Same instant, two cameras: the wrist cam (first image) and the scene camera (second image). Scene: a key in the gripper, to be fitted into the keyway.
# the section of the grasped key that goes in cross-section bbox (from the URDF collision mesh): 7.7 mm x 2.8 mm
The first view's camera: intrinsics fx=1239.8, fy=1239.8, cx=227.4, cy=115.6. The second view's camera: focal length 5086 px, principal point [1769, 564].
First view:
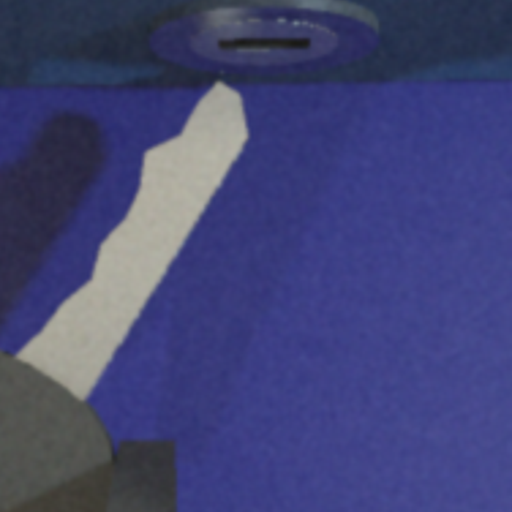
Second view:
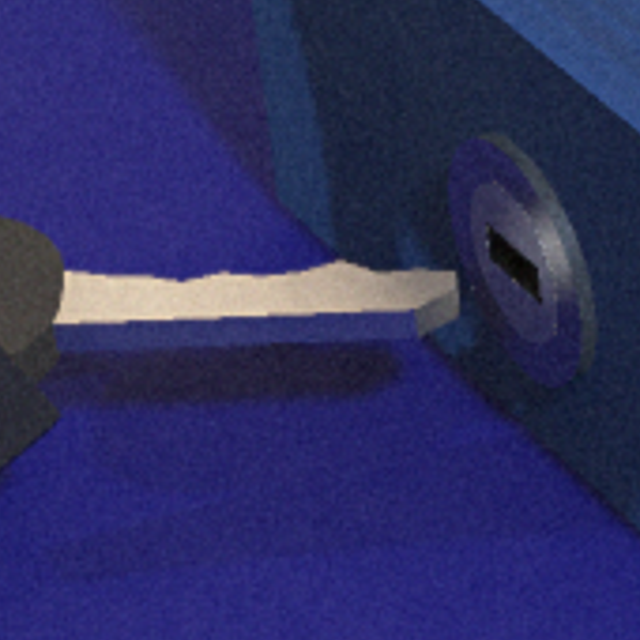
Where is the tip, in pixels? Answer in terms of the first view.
[229, 91]

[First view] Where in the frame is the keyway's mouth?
[263, 43]

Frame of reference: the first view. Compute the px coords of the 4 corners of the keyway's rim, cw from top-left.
[217, 38], [310, 37], [309, 48], [218, 49]

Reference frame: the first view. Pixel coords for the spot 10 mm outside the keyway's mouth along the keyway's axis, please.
[265, 149]

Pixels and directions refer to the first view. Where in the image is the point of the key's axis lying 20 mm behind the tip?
[114, 273]

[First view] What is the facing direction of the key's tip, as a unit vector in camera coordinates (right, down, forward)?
[0.52, -0.83, 0.17]

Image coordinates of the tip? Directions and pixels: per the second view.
[456, 294]

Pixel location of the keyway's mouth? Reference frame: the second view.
[514, 263]

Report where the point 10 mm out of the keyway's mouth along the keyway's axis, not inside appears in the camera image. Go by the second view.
[401, 302]

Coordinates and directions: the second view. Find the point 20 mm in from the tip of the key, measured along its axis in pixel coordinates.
[202, 304]

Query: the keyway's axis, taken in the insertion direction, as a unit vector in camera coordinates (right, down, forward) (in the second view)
[0.76, -0.34, 0.55]

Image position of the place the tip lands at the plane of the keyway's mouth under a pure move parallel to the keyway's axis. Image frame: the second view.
[497, 280]

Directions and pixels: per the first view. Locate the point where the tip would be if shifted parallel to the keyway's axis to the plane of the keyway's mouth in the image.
[228, 54]

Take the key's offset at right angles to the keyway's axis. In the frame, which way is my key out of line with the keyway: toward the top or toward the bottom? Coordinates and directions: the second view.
bottom

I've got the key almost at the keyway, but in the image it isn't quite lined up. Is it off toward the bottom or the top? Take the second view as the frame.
bottom

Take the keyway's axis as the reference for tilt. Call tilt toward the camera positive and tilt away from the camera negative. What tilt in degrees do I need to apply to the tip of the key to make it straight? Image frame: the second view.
-27°

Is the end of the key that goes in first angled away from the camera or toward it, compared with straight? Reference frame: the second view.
toward

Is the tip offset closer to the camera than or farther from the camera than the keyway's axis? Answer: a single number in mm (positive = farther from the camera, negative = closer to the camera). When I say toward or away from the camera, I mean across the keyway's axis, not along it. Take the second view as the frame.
5

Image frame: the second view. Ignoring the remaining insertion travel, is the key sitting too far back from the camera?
Yes.

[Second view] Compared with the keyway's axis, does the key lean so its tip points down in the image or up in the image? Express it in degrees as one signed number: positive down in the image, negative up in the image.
17
